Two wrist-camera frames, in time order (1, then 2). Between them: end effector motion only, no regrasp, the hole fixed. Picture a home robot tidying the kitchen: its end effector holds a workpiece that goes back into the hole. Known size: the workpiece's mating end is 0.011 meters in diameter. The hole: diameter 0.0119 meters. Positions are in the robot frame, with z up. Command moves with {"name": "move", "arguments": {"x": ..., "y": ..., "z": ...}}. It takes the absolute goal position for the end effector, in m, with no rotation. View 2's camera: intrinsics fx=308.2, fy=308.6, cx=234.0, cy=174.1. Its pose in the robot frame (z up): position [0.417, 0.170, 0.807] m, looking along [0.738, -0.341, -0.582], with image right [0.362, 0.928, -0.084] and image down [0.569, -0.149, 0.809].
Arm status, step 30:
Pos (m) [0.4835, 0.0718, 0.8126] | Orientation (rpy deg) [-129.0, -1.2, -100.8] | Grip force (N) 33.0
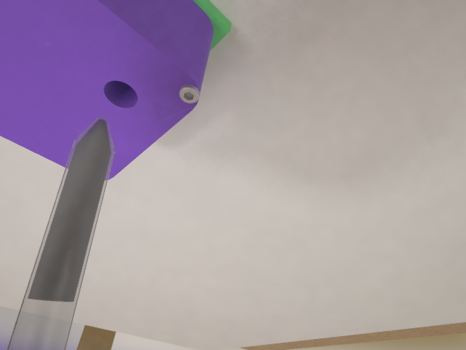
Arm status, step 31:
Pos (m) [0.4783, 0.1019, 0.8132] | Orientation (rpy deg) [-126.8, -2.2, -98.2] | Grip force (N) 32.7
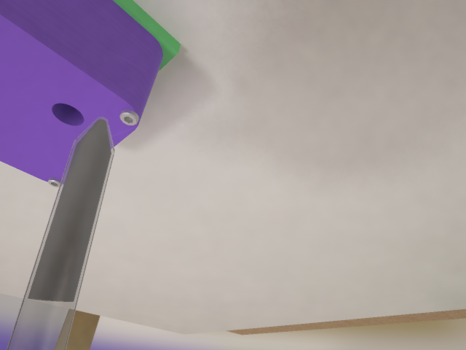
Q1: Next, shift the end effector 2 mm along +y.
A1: {"name": "move", "arguments": {"x": 0.4783, "y": 0.1039, "z": 0.8132}}
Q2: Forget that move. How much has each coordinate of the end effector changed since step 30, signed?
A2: [-0.0052, 0.0301, 0.0006]
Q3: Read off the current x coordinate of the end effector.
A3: 0.4783
